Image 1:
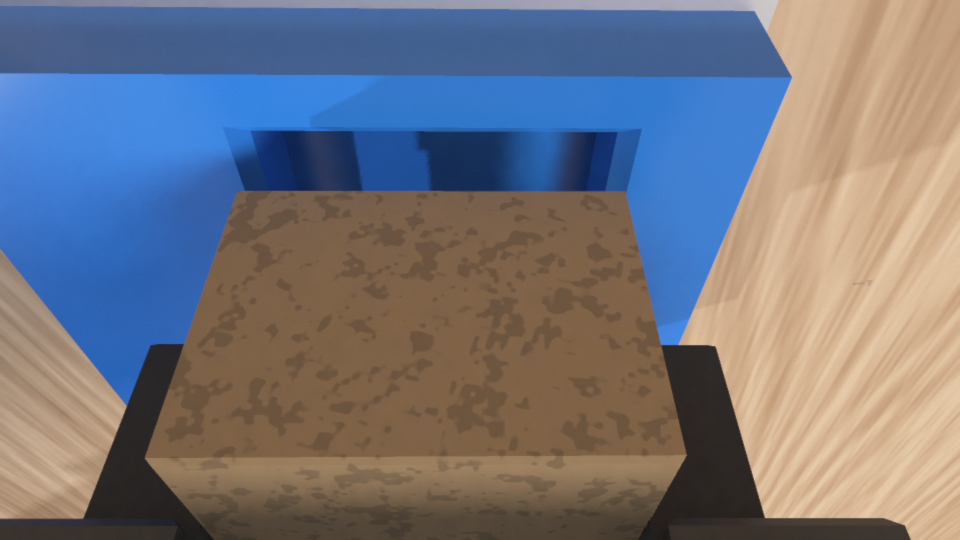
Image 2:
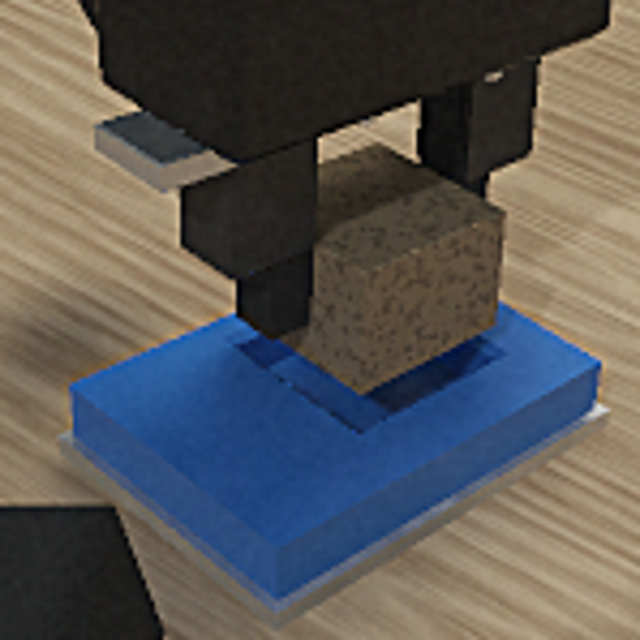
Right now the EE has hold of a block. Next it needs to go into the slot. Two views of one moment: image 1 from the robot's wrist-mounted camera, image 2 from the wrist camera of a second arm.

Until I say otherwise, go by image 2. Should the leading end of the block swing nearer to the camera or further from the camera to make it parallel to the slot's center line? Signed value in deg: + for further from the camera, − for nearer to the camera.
0
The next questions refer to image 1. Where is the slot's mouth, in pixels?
(440, 265)
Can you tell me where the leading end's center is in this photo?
(439, 306)
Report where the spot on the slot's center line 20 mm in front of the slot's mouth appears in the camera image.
(434, 398)
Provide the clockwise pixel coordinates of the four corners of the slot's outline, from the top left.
(246, 141), (620, 143), (575, 351), (314, 351)
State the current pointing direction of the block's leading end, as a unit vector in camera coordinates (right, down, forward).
[-0.01, -0.75, 0.66]
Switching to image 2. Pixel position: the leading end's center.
(367, 320)
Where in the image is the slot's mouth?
(366, 346)
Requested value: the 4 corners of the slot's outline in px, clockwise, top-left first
(234, 339), (373, 276), (496, 352), (359, 426)
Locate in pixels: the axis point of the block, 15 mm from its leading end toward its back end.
(369, 262)
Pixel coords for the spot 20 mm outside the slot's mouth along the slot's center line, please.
(369, 270)
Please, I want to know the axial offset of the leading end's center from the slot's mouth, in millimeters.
7 mm
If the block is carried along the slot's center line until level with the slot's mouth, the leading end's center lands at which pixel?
(366, 346)
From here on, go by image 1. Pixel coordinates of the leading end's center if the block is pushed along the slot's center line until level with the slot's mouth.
(440, 265)
